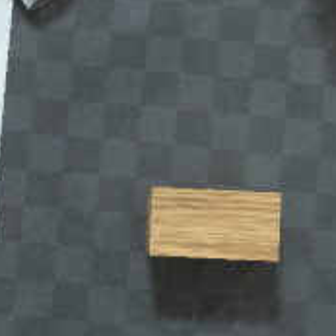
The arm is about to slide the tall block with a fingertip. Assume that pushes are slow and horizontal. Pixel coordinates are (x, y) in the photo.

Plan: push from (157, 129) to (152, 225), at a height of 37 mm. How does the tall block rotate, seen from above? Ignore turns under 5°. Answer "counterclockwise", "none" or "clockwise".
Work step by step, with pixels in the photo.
In the photo, it goes mostly down.
The center of mass is at (210, 222).
The push's line passes left of the center of mass.
Pushing down, left of the center of mass, turns it counterclockwise.
Answer: counterclockwise
